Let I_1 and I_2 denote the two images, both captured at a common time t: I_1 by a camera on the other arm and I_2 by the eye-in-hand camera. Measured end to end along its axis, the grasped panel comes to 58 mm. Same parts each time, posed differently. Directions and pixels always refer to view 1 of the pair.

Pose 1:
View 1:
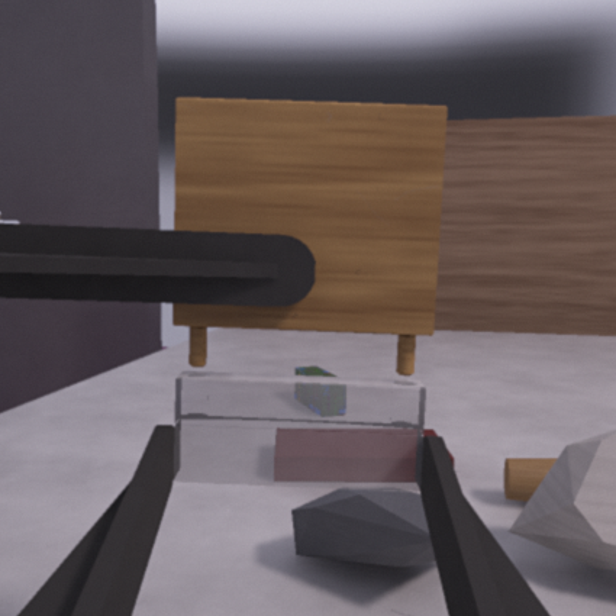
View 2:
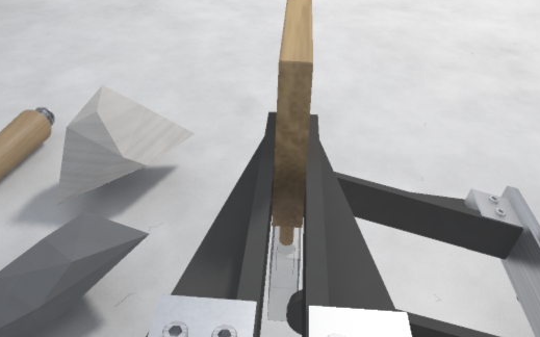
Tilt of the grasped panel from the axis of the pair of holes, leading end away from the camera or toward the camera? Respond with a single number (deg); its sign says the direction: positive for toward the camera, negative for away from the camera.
0
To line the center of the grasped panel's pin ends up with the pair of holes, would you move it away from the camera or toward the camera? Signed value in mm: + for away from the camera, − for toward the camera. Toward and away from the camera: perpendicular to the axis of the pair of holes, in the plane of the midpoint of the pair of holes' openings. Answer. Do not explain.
0.0
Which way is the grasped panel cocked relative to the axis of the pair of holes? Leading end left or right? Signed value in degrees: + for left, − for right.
0
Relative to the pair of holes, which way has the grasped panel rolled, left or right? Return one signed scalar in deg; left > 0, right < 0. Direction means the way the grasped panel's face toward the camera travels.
0
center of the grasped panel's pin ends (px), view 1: [300, 370]
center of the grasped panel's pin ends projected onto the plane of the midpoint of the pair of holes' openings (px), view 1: [300, 378]
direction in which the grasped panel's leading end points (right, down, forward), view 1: [-0.04, 0.99, 0.12]

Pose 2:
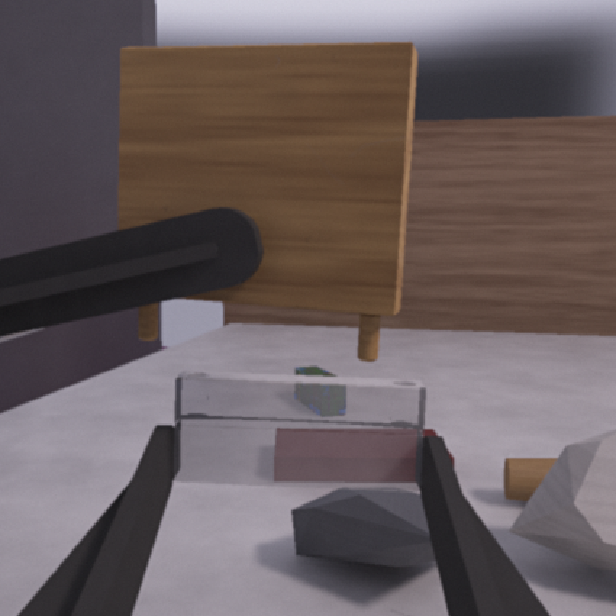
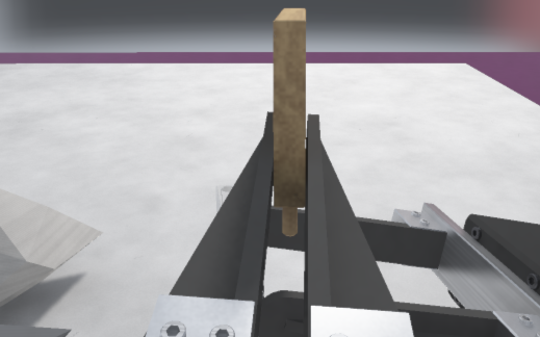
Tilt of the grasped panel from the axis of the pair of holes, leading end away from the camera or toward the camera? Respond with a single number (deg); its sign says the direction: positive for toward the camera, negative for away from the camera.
-1
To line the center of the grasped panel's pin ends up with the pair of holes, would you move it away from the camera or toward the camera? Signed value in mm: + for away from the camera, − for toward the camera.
16.3
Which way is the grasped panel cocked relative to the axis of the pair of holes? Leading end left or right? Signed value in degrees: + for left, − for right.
1
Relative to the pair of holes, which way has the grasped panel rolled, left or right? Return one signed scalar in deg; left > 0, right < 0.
15
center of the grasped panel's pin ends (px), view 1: [252, 349]
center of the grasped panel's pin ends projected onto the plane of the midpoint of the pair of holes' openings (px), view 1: [251, 392]
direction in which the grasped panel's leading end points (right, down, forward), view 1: [-0.05, 0.99, 0.14]

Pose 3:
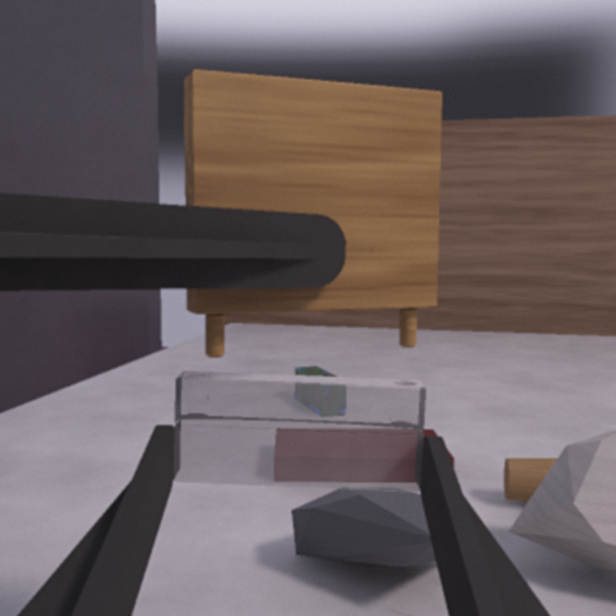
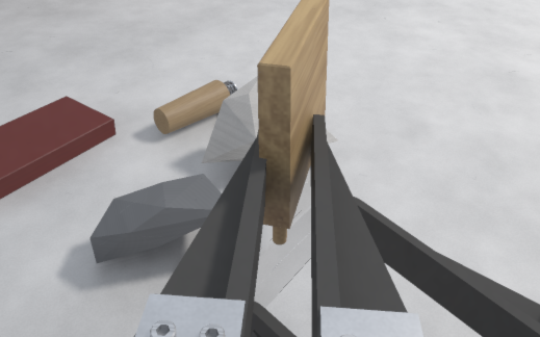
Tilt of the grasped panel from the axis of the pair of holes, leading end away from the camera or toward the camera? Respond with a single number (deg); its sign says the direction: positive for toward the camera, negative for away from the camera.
1
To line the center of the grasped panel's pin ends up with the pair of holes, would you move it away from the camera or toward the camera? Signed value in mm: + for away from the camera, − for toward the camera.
0.0
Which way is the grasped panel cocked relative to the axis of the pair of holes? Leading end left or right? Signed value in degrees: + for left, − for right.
-2
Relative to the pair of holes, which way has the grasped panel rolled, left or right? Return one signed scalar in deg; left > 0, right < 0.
-22
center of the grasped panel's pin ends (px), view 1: [316, 351]
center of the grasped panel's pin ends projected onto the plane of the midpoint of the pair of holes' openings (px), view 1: [315, 379]
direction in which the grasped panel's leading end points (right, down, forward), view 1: [0.00, 0.99, 0.10]

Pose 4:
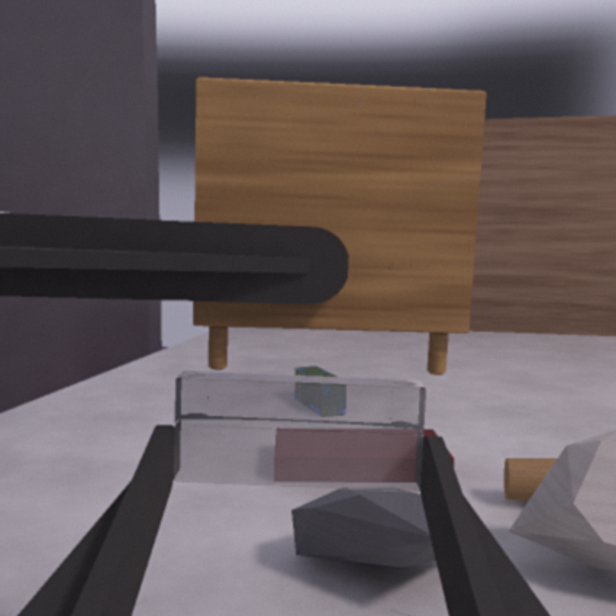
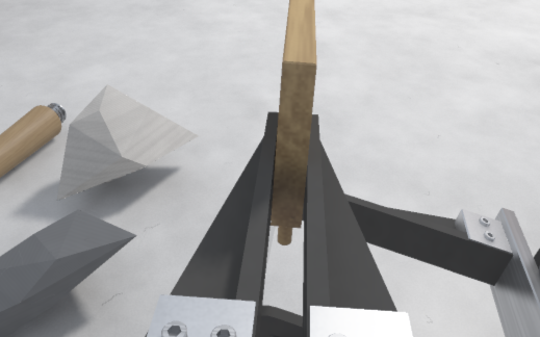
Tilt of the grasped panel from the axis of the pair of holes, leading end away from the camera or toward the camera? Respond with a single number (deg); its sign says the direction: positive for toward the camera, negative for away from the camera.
-1
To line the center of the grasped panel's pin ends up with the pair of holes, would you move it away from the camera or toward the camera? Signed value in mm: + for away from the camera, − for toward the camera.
9.0
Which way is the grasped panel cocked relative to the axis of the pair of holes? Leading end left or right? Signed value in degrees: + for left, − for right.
0
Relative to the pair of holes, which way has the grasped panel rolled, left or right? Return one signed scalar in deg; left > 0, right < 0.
-5
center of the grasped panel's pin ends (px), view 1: [327, 371]
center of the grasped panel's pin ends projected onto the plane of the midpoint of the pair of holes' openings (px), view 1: [327, 388]
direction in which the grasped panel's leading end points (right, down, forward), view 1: [-0.04, 0.99, 0.15]

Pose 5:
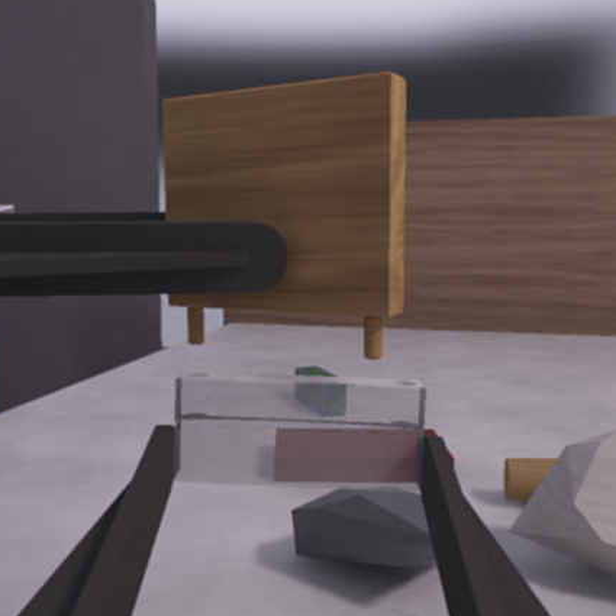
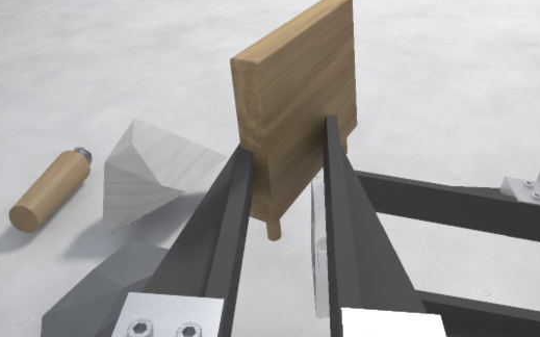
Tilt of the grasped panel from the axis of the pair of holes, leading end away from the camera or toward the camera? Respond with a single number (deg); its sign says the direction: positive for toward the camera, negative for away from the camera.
0
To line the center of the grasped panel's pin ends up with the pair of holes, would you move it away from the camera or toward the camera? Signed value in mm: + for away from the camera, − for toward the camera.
-3.7
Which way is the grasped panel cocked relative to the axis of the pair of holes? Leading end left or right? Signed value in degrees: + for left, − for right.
-2
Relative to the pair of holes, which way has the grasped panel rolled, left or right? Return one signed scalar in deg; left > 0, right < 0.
28
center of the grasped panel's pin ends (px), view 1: [278, 351]
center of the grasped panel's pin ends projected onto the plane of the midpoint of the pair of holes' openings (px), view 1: [277, 374]
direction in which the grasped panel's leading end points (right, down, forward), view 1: [0.01, 0.99, 0.12]
